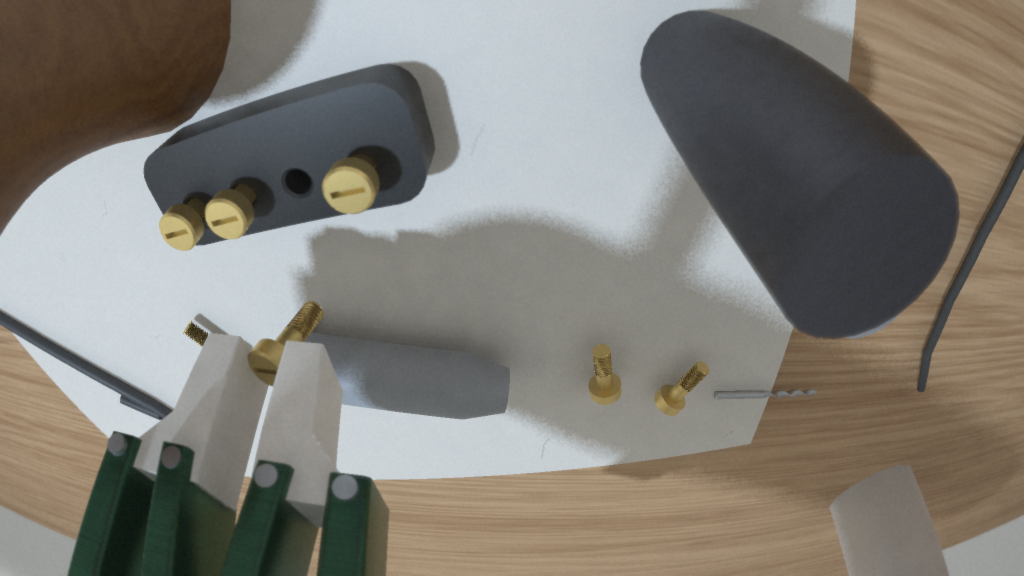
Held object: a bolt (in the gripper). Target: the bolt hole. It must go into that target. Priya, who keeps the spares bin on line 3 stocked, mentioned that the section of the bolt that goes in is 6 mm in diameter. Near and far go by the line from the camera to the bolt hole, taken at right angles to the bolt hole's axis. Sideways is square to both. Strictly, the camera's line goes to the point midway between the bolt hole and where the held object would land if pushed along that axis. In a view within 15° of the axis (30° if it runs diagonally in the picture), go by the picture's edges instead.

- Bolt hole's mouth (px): (297, 183)
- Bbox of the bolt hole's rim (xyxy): [283, 170, 310, 196]
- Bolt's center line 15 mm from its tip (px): (283, 348)
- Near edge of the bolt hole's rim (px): (302, 172)
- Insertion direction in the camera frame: [0.00, -0.66, 0.75]
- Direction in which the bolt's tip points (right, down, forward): [0.23, -0.59, 0.77]
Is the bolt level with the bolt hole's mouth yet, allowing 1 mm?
No
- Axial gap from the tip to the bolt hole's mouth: 9.5 mm
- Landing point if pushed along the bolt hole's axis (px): (324, 285)
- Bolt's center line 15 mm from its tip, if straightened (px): (297, 353)
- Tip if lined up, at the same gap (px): (282, 205)
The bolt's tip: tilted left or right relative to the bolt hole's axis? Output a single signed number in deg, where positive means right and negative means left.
13.1
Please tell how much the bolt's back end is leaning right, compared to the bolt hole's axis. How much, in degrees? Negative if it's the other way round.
-13.1
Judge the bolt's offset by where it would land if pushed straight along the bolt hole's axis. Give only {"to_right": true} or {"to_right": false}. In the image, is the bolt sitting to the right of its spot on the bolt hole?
{"to_right": true}
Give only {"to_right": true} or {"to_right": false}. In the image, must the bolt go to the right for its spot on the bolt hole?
{"to_right": false}
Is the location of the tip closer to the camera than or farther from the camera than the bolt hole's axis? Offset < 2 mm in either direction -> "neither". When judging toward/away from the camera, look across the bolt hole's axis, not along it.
Farther
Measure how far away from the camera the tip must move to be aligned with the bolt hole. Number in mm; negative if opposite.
-25.0
